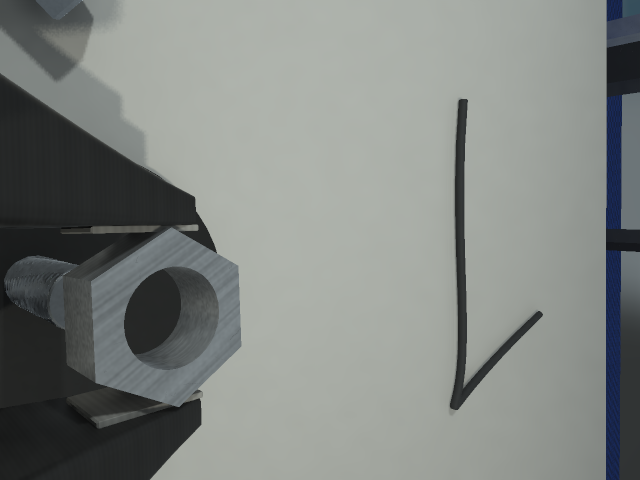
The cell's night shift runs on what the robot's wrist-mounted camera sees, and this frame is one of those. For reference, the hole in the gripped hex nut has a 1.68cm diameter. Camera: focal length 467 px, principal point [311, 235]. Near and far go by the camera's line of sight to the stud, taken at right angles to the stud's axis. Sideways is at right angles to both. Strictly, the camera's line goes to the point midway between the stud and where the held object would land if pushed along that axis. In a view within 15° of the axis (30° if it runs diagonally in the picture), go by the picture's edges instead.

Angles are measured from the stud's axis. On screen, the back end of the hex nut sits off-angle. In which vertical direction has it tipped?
Up
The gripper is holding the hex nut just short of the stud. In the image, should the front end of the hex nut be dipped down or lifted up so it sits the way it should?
up
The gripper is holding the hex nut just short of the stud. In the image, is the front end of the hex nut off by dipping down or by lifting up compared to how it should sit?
down
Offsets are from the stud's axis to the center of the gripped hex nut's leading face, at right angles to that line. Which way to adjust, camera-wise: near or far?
Far.
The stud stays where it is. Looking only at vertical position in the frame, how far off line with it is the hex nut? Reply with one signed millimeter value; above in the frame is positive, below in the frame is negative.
+2.2 mm
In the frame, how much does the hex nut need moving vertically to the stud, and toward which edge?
2.2 mm, toward the bottom edge
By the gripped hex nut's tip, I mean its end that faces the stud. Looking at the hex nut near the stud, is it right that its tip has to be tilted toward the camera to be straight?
Yes
